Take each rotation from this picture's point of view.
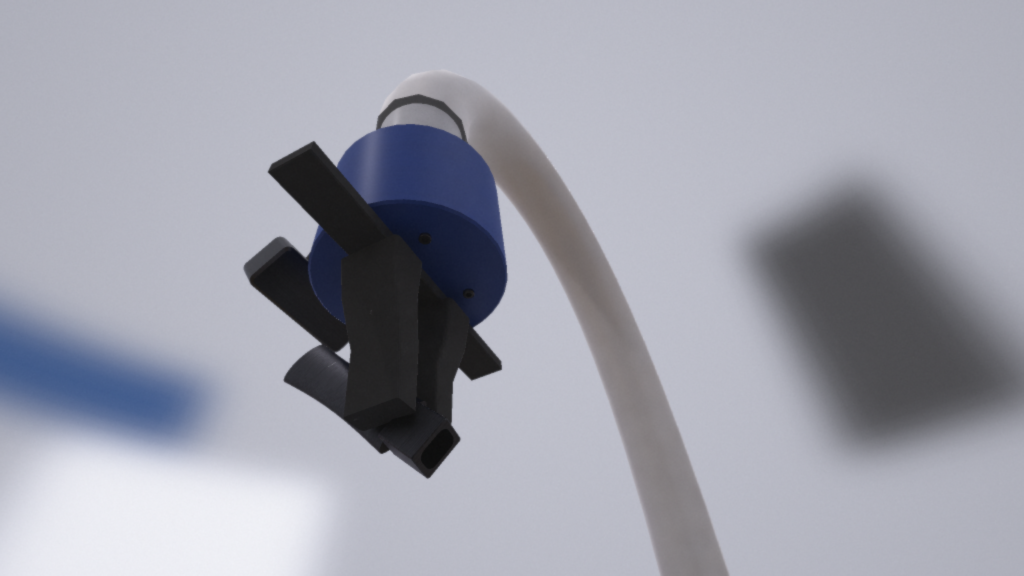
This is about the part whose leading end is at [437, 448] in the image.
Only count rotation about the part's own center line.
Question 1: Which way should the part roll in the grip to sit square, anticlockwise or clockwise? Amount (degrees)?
anticlockwise, 10°
